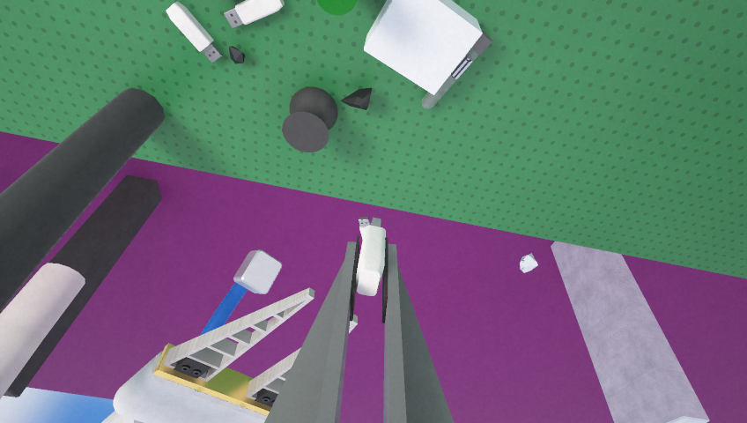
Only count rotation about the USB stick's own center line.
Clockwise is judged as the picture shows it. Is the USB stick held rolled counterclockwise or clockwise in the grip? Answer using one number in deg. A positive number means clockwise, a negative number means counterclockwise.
7
